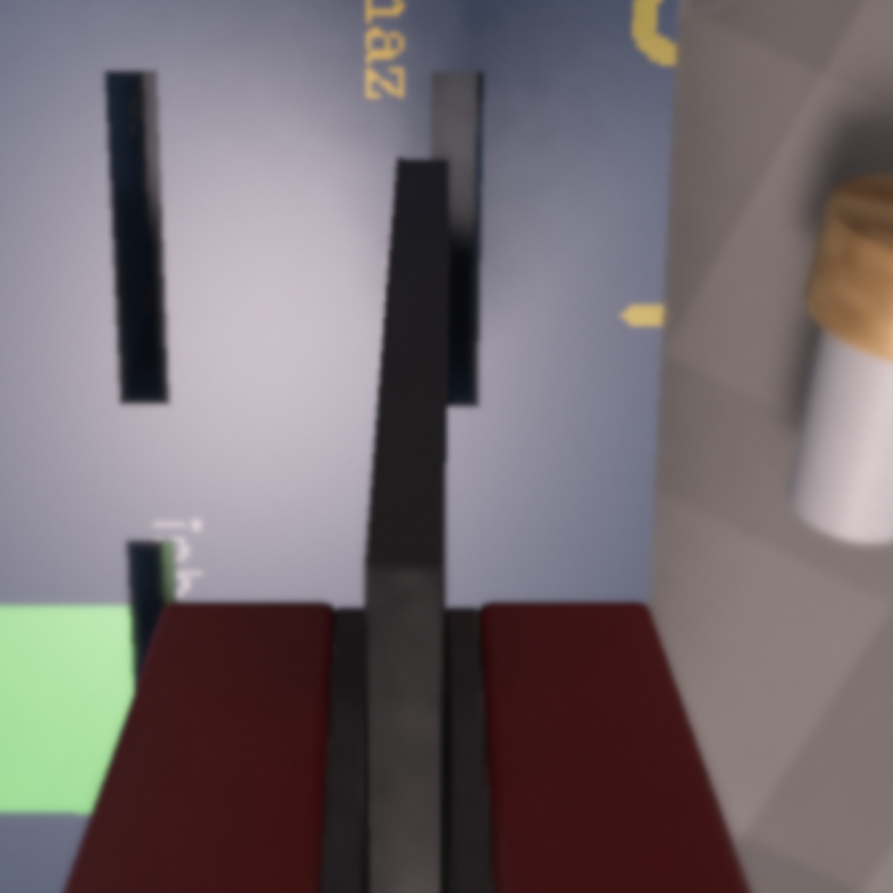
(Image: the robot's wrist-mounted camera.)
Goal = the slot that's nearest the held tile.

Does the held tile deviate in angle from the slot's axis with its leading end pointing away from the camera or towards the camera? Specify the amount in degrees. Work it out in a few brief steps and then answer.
Leading end at (422, 343)
30 mm back along its center line: (413, 594)
If it were straight, that would be at (420, 601)
The difference has a component of 7.7 px towards the camera
At about 16.06 px/mm, that's 7.7 / 16.06 = 0.5 mm
Its rear end leans asin(0.5 / 30) = 1° that way, so its leading end points away from the camera
Final answer: away, 1 degree
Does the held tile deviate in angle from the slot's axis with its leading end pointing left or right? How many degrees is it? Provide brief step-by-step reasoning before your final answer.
Leading end at (422, 343)
30 mm back along its center line: (413, 594)
If it were straight, that would be at (420, 601)
The difference has a component of 7.6 px left
At about 18.66 px/mm, that's 7.6 / 18.66 = 0.4 mm
Its rear end leans asin(0.4 / 30) = 1° that way, so its leading end points right
Final answer: right, 1 degree
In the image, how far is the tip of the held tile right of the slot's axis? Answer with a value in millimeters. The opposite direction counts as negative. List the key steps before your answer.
Leading end at (422, 343), slot at (455, 244)
Gap along the axis ≈ 15.2 mm
Pushed straight in, it lands at (422, 249)
Its miss has a component of 32.9 px left
Scale that way ≈ 13.31 px/mm
Offset = 32.9 / 13.31 = 2.5 mm
Final answer: -2.5
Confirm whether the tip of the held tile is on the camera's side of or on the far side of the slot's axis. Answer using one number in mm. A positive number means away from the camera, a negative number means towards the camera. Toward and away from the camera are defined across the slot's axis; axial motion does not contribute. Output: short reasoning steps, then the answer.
Leading end at (422, 343), slot at (455, 244)
Gap along the axis ≈ 15.2 mm
Pushed straight in, it lands at (422, 249)
Its miss has a component of 5.2 px away from the camera
Scale that way ≈ 12.18 px/mm
Offset = 5.2 / 12.18 = 0.4 mm
Final answer: 0.4
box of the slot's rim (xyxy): [428, 72, 484, 406]
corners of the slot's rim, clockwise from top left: (431, 72), (484, 72), (478, 406), (428, 406)
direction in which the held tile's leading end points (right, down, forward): [0.02, -0.30, 0.95]
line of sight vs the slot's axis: 24 degrees
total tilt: 1 degree
